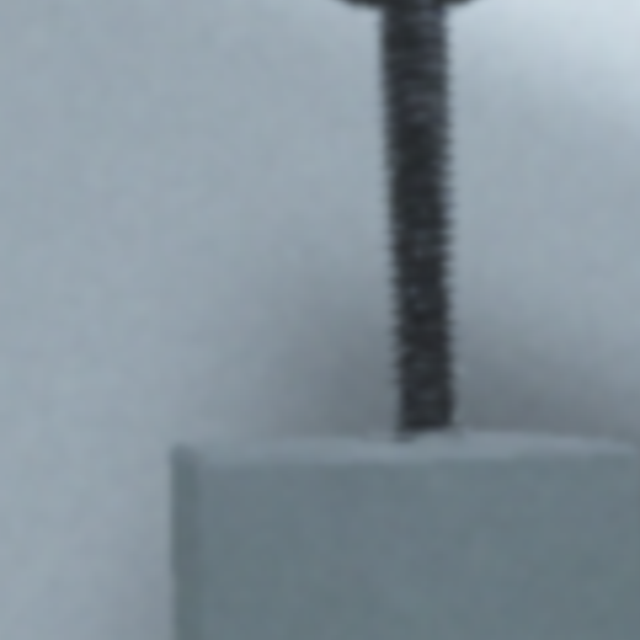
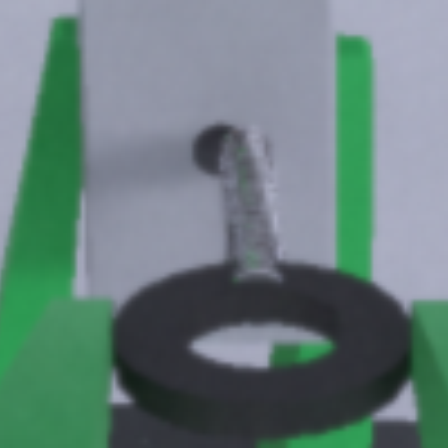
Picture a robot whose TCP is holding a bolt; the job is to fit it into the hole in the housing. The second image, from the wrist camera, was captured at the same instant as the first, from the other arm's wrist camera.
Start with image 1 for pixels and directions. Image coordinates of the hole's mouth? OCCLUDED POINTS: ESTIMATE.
x=388, y=441

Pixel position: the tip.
x=427, y=437

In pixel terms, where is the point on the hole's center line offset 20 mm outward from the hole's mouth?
x=377, y=120

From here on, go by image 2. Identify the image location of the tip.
x=246, y=149

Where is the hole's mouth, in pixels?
x=220, y=150

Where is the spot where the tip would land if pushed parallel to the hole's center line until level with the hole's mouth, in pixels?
x=246, y=149

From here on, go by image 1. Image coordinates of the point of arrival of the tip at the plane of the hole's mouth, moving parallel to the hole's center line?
x=427, y=439

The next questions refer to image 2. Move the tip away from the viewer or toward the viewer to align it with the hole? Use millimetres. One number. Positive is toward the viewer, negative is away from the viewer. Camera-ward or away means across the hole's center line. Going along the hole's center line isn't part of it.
0

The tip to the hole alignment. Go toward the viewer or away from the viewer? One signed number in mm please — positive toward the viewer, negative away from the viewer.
0

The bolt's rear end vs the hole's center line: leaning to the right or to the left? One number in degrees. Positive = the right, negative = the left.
0

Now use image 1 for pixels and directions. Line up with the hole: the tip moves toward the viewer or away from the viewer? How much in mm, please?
0 mm

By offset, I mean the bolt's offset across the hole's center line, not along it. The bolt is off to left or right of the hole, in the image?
Right

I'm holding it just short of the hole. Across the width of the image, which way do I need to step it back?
To the left.
